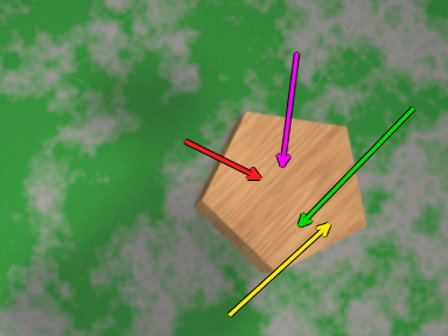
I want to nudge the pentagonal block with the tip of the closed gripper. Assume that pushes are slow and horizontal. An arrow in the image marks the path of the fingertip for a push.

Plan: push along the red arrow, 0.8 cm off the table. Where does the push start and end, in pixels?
From [186, 141] to [258, 177]

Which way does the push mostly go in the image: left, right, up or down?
right

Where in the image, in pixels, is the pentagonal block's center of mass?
[279, 190]

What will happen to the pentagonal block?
It slides along with almost no turn.
